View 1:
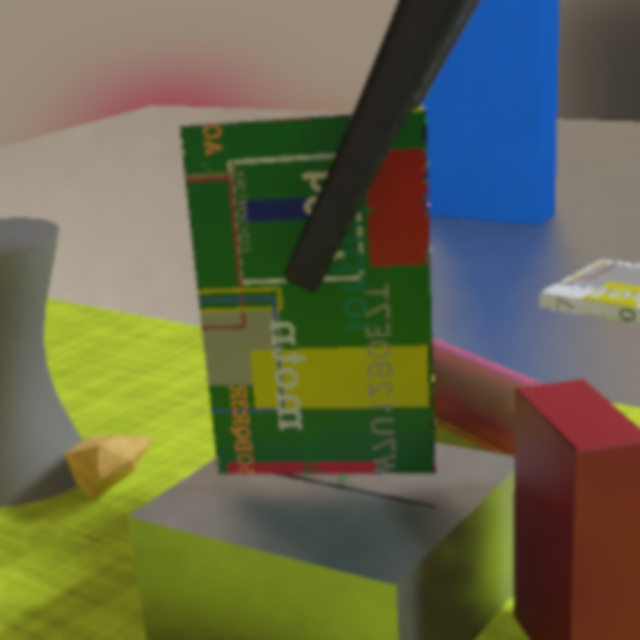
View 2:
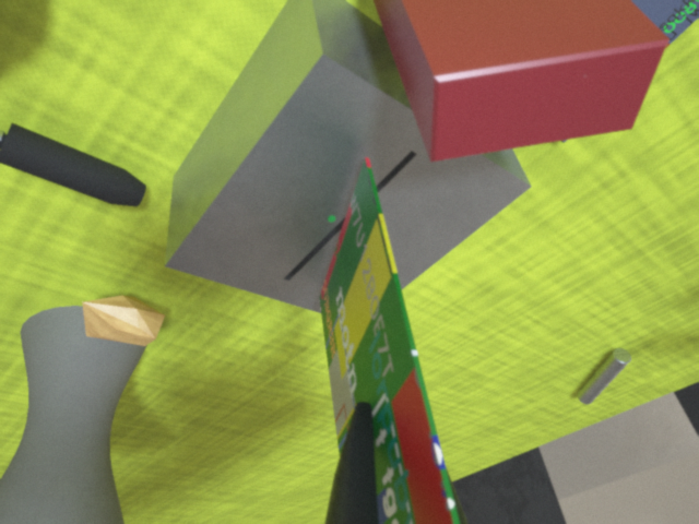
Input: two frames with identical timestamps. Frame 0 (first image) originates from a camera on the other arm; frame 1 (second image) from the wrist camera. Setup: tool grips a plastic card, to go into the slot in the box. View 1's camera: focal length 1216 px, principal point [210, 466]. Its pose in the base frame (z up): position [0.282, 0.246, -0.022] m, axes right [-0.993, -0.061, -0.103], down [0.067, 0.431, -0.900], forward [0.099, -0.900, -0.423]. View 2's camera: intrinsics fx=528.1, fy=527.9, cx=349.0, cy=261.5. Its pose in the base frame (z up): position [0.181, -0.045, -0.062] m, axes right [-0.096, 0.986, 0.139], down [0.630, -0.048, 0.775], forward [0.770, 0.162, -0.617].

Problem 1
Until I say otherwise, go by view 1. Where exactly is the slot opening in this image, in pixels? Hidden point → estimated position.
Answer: [334, 485]
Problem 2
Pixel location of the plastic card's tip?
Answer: [324, 473]
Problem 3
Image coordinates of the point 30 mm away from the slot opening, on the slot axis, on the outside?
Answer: [327, 372]
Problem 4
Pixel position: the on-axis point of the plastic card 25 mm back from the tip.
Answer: [318, 379]
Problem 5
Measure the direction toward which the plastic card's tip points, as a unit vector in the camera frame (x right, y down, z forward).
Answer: [0.10, 0.90, 0.42]
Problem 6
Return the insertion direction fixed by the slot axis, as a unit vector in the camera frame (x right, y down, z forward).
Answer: [0.10, 0.90, 0.42]
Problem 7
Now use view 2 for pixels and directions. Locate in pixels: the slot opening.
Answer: [343, 223]
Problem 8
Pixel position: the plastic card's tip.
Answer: [340, 237]
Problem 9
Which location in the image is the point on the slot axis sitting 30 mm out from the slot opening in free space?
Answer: [360, 319]
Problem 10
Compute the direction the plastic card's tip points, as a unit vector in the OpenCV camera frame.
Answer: [-0.14, -0.77, 0.62]
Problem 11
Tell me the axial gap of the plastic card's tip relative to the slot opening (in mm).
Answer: 2.9
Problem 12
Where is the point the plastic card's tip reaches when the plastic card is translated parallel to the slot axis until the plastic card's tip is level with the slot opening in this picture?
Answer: [338, 229]
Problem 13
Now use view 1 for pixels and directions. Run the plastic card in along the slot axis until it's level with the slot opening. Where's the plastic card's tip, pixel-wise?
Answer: [325, 484]
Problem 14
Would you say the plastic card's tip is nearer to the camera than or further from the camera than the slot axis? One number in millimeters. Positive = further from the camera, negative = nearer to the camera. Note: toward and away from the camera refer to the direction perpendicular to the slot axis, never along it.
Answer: +0.9
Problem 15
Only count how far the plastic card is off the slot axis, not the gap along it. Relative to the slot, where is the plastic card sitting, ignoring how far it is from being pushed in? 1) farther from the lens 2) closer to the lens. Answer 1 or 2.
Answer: 1
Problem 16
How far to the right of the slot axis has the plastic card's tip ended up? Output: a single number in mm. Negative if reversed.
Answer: -2.2
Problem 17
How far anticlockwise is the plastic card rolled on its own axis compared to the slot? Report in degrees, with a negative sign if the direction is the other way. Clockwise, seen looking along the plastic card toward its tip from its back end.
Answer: +24.4
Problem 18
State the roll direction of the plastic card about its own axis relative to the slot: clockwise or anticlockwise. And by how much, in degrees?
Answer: 24.4° anticlockwise
